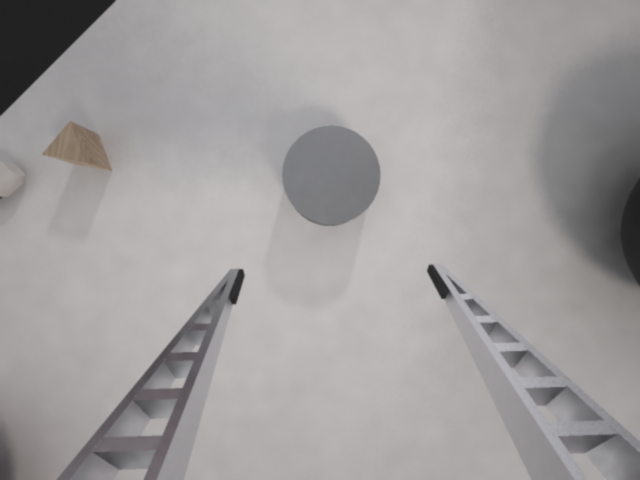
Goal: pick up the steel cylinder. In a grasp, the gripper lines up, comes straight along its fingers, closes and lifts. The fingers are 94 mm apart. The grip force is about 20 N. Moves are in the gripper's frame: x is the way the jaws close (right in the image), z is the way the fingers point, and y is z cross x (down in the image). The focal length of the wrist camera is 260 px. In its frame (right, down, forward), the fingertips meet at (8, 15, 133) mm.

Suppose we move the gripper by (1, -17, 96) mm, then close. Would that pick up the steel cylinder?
Yes.

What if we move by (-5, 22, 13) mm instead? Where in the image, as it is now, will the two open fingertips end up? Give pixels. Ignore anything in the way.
(246, 284) and (402, 280)

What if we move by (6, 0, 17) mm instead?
(261, 251) and (427, 247)

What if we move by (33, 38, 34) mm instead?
(311, 277) and (443, 274)

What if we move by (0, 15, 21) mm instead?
(256, 266) and (409, 262)

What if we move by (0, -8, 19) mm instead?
(249, 237) and (418, 233)

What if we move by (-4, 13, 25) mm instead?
(250, 260) and (402, 257)

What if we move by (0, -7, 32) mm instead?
(253, 225) and (410, 222)

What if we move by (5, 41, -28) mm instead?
(257, 368) and (438, 362)
